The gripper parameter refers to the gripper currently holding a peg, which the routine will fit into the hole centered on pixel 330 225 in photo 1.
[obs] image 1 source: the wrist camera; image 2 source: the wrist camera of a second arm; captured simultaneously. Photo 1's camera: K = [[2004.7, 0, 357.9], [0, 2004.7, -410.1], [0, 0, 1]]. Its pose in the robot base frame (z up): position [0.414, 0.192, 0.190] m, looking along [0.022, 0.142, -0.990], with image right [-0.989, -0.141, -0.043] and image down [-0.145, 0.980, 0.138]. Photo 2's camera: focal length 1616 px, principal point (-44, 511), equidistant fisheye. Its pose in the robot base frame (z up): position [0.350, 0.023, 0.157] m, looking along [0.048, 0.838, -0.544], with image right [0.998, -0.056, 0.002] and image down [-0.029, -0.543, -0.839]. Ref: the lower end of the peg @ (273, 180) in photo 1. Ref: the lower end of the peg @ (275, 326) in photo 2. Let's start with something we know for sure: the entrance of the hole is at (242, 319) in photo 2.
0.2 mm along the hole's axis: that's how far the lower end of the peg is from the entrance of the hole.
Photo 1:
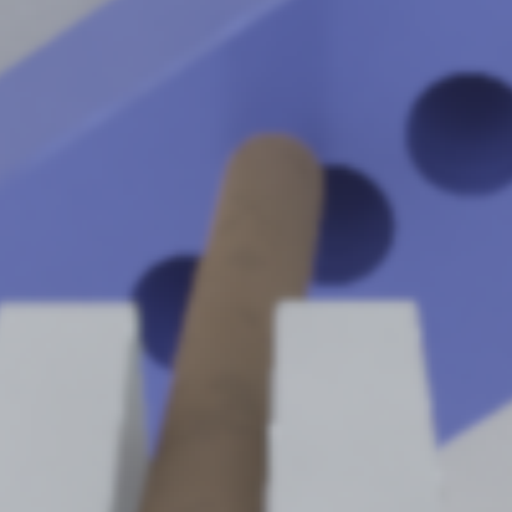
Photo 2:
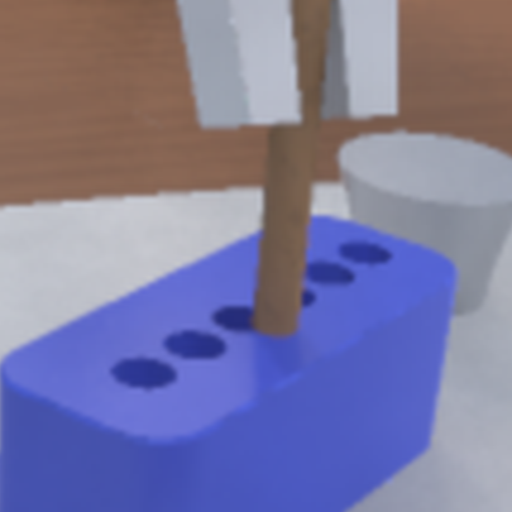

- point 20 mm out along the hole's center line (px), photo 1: (314, 353)
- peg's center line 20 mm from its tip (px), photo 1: (249, 302)
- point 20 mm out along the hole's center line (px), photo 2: (252, 211)
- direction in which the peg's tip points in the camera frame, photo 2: [0.00, 0.84, 0.54]
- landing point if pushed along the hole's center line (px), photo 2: (274, 327)
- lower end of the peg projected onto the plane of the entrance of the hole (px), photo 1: (273, 179)
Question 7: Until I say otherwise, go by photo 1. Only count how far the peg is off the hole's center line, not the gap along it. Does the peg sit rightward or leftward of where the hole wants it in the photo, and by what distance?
Leftward, 5 mm
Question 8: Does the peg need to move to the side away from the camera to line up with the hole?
Yes
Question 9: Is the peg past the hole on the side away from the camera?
No
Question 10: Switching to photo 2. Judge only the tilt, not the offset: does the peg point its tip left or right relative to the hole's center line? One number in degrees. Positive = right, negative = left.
0
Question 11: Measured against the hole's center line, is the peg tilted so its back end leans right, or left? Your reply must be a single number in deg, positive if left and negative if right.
0
